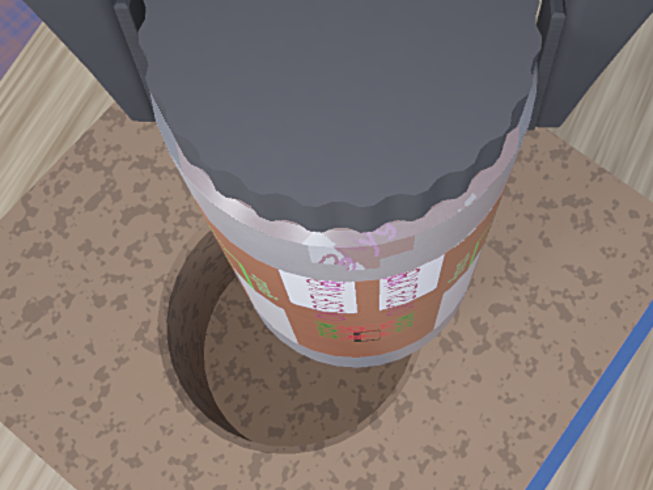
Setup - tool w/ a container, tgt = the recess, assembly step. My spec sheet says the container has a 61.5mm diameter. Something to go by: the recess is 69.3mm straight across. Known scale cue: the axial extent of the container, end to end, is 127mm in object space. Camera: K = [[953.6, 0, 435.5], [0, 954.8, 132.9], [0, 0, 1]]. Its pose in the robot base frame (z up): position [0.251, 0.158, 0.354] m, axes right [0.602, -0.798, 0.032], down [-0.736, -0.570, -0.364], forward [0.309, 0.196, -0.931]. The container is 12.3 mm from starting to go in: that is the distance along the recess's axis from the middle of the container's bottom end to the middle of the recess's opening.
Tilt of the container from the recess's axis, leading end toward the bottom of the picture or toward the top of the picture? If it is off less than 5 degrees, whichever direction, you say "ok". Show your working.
Leading end at (358,252)
50 mm back along its center line: (354,191)
If it were straight, that would be at (348,195)
The difference has a component of 4.6 px toward the top of the picture
At about 4.34 px/mm, that's 4.6 / 4.34 = 1.1 mm
Its upper end leans asin(1.1 / 50) = 1° that way, so its leading end points toward the bottom of the picture
Final answer: ok
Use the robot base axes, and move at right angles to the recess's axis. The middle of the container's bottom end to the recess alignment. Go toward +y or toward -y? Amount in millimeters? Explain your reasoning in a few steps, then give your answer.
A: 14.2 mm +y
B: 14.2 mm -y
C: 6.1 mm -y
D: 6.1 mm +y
Move to the right ≈ -18.3 mm, along [0.60, -0.80, 0.00]
Move toward the bottom of the picture ≈ 14.3 mm, along [-0.80, -0.60, 0.00]
y: -18.3 × -0.8 + 14.3 × -0.6 = 6.1 mm
Final answer: D
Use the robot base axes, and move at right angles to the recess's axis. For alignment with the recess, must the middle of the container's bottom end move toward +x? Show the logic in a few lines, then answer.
Move to the right ≈ -18.3 mm, along [0.60, -0.80, 0.00]
Move toward the bottom of the picture ≈ 14.3 mm, along [-0.80, -0.60, 0.00]
x: -18.3 × 0.6 + 14.3 × -0.8 = -22.4 mm
Final answer: no
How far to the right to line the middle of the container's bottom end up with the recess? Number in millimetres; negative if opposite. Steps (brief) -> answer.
Leading end at (358,252), recess at (292,313)
Gap along the axis ≈ 12.3 mm
Pushed straight in, it lands at (360,263)
Its miss has a component of 66.2 px to the right
Scale that way ≈ 3.61 px/mm
Offset = 66.2 / 3.61 = 18.3 mm
Final answer: -18.3
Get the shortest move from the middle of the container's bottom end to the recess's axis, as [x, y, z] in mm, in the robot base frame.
[-22.5, 6.0, 0.0]
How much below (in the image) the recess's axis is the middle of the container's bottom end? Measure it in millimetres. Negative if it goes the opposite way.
-14.3
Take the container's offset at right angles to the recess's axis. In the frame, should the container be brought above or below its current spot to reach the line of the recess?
Below
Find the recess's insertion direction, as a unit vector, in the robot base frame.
[0.00, 0.00, -1.00]
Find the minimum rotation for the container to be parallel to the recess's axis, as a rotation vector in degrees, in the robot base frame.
[0, -2, 0]
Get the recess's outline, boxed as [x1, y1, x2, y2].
[165, 193, 417, 445]
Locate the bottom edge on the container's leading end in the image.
(355,360)
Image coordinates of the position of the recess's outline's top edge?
(298,193)
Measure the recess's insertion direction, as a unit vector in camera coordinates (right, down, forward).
[-0.03, 0.36, 0.93]
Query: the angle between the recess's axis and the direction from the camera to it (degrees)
13 degrees
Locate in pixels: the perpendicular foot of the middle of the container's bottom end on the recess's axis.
(287,304)
